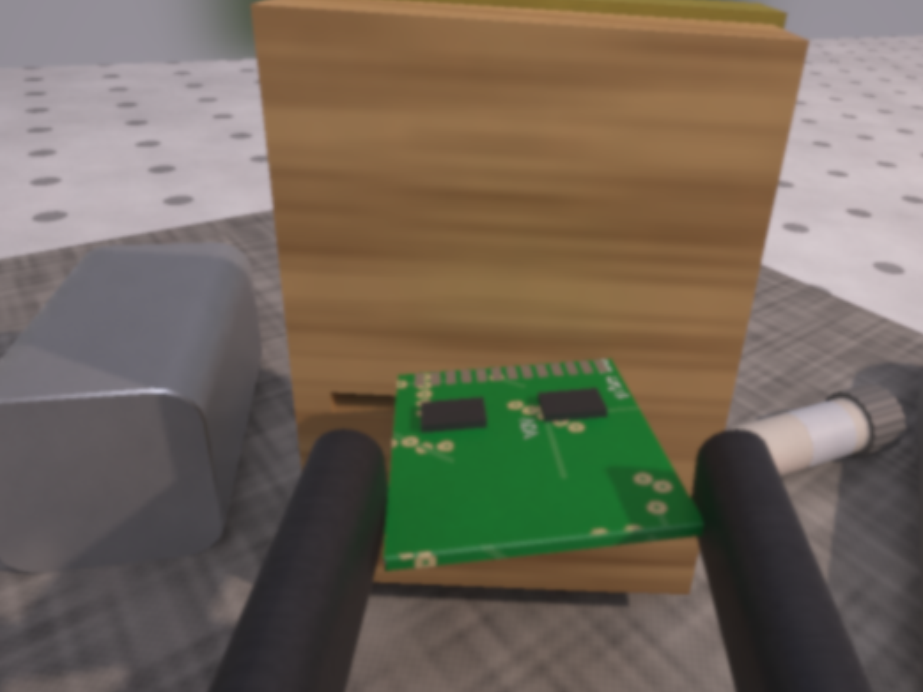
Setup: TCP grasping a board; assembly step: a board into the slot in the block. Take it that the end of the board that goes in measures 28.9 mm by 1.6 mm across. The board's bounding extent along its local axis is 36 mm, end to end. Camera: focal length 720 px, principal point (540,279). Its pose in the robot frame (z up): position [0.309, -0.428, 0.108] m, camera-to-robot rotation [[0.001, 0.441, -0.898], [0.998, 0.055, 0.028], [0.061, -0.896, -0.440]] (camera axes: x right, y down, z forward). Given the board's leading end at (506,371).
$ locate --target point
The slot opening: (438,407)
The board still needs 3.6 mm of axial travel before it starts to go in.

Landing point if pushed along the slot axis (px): (507,356)
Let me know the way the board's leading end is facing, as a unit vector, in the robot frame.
[-0.98, -0.14, -0.13]
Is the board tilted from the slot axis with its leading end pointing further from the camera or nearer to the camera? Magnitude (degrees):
8.4 deg further
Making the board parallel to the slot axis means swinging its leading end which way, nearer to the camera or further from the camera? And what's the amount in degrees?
8.4 deg nearer
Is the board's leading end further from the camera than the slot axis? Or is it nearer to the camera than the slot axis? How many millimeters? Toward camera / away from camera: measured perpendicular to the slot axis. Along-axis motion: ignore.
10 mm nearer
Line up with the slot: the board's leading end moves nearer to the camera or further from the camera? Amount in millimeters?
10 mm further
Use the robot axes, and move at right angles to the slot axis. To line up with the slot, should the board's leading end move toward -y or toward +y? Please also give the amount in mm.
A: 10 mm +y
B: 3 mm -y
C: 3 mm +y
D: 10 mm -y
D
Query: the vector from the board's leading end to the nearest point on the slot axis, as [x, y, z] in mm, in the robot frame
[0.0, -9.7, -9.3]
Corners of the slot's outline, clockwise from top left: (330,392), (545,402), (544,423), (331,412)
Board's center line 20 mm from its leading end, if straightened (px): (499,471)
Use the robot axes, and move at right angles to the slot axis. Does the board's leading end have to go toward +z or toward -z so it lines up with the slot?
-z
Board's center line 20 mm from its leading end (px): (526,452)
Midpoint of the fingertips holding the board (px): (540,481)
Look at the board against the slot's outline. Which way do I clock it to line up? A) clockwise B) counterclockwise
A
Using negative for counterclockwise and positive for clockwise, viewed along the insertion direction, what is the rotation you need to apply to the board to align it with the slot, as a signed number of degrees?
+3.5°
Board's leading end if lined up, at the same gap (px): (435,423)
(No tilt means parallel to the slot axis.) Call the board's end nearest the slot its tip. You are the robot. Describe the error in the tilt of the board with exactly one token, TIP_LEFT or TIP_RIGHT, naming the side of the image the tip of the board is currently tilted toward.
TIP_LEFT
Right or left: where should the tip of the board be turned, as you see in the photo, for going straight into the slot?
right
